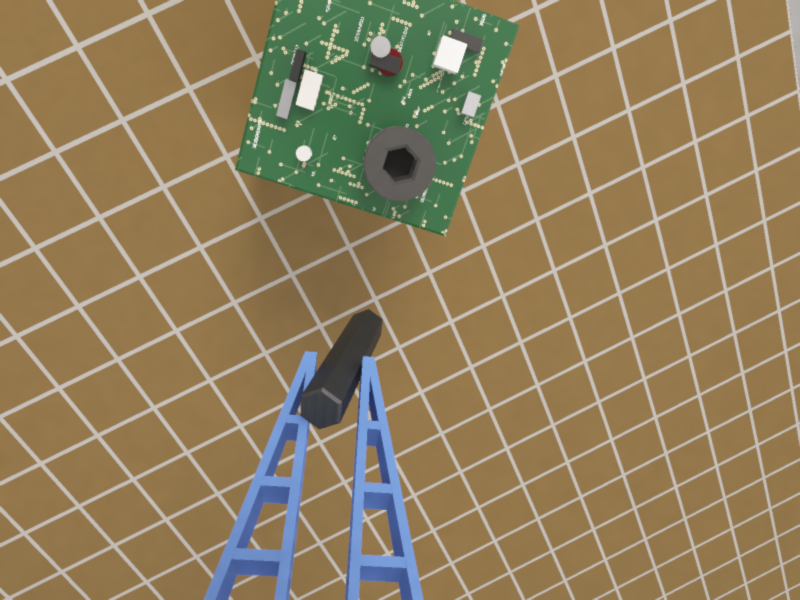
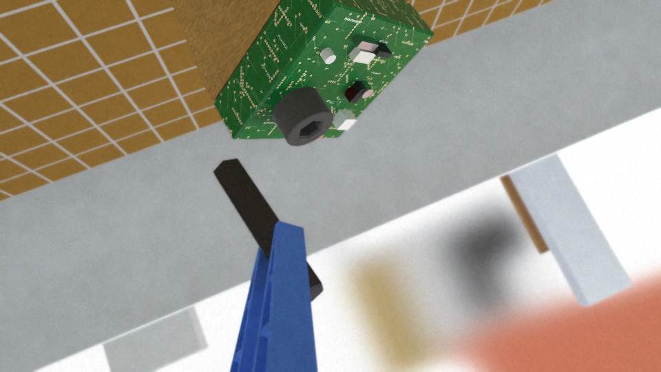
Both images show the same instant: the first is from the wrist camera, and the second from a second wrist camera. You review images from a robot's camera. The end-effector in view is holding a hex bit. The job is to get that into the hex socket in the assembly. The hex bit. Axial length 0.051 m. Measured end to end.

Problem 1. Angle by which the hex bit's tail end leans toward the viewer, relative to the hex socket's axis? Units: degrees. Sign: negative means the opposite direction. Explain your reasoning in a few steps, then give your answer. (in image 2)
If it were straight, the hex bit would be seen about 63° from end-on
It's seen about 53° from end-on
Its tail end leans 63 - 53 = 10° toward the viewer, so its tip points away from the viewer
So: 10

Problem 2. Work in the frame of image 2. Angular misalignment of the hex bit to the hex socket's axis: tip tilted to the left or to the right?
Left

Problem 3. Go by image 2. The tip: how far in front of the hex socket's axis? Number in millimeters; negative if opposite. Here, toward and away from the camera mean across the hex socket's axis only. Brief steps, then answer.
Tip at [226, 168], hex socket at [310, 130]
Gap along the axis ≈ 12.4 mm
Pushed straight in, it lands at [210, 137]
Its miss has a component of 41.9 px toward the viewer
Scale that way ≈ 1.33 px/mm
Offset = 41.9 / 1.33 = 31.5 mm
So: 31.5

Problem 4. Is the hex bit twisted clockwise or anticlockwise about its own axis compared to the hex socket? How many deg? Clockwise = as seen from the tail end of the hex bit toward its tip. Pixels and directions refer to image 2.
Anticlockwise, 11°

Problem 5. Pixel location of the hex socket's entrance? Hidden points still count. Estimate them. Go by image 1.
[400, 165]

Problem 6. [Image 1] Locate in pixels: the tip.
[367, 324]

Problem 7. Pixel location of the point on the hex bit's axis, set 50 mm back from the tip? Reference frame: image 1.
[321, 408]

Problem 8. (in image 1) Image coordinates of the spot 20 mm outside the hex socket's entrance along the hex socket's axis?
[404, 171]

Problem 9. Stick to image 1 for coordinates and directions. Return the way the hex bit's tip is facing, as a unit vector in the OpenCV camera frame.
[0.14, -0.31, 0.94]

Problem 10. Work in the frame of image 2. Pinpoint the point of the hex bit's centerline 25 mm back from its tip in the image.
[264, 225]

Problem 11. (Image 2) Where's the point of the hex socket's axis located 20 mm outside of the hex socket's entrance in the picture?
[336, 170]

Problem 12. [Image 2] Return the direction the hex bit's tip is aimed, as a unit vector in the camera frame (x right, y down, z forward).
[-0.54, -0.69, 0.48]

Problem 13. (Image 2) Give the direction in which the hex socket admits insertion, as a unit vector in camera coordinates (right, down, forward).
[-0.49, -0.81, 0.32]

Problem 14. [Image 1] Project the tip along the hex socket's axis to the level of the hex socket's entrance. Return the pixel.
[367, 310]
